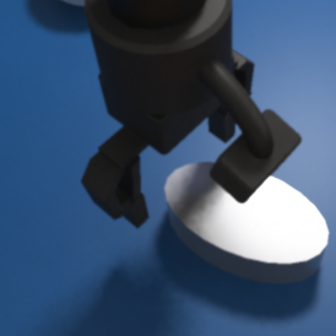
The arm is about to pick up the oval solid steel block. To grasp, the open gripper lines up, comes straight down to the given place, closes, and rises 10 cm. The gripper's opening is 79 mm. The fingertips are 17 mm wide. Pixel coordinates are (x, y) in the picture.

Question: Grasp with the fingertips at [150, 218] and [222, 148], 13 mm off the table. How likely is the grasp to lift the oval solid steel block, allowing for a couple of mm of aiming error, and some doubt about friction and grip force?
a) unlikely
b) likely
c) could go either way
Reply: a
